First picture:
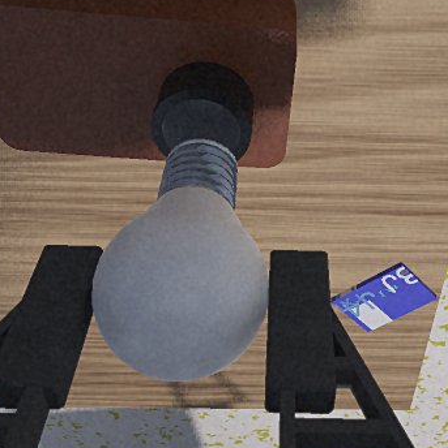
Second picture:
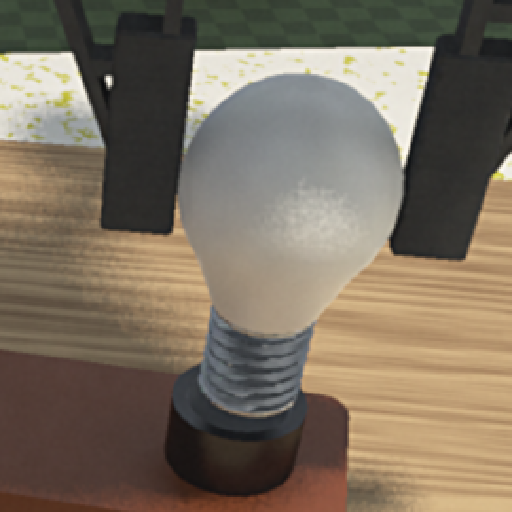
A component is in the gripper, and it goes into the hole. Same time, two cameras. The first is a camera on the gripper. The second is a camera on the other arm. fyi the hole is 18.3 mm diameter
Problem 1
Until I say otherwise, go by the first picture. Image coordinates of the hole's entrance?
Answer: [201, 132]
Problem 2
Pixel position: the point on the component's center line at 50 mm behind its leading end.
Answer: [173, 351]
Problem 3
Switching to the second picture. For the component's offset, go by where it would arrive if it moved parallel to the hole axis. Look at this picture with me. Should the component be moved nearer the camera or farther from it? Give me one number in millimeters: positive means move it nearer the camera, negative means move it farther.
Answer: -5 mm
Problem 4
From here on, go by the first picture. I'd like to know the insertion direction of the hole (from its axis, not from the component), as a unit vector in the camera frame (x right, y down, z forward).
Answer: [-0.01, -0.63, 0.78]
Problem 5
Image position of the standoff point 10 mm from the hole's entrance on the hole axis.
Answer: [196, 158]
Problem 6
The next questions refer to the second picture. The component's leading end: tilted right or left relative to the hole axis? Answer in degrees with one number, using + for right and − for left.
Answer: -0.4
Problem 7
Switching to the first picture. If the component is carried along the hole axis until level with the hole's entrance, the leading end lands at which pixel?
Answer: [205, 149]
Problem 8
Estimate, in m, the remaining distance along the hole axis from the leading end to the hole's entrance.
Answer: 0.006 m
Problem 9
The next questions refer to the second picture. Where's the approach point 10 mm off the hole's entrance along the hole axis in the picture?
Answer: [248, 351]
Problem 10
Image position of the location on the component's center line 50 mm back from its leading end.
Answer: [305, 104]
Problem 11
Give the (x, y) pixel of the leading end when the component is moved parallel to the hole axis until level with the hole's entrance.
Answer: [242, 416]
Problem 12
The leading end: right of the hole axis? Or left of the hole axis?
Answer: right
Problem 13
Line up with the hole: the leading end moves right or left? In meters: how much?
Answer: left, 0.001 m
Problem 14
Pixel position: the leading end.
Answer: [248, 387]
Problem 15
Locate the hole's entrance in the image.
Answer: [239, 398]
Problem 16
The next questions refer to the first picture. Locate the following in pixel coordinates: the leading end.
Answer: [202, 165]
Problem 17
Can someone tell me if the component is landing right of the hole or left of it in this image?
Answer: It's landing right of it.
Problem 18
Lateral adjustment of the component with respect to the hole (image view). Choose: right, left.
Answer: Left
